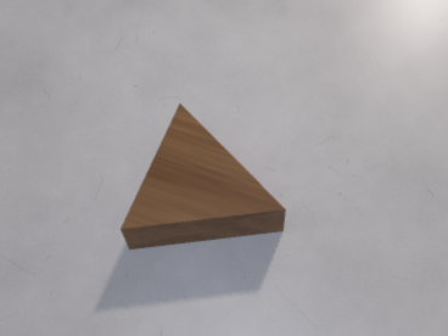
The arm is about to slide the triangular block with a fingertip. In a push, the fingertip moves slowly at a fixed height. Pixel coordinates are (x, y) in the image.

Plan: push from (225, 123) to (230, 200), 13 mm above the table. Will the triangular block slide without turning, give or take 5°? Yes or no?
No
